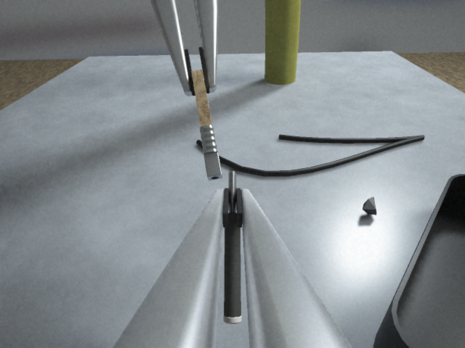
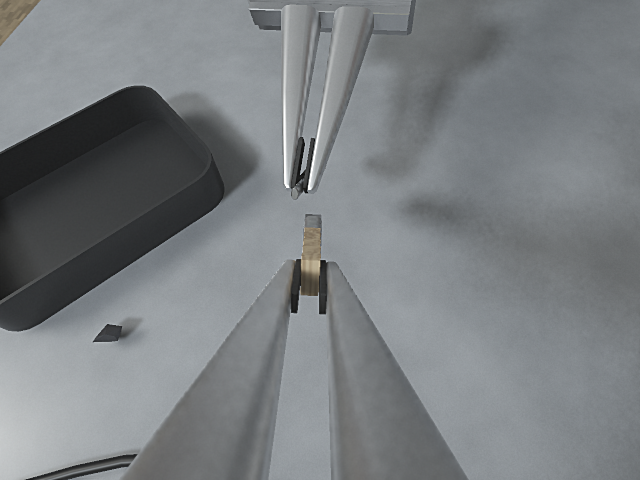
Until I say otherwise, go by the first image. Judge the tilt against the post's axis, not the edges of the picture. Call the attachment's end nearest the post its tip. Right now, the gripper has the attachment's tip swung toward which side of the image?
Right
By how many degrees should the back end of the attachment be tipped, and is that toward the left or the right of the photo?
10.2°, toward the right.
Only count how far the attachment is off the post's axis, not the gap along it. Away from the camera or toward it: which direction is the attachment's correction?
Toward the camera.
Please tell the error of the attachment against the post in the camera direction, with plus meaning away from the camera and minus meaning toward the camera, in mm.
+16 mm
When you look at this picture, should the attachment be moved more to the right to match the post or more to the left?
right
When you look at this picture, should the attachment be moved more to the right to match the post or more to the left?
right
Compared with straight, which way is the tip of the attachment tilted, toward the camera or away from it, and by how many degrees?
Away from the camera, 3.8°
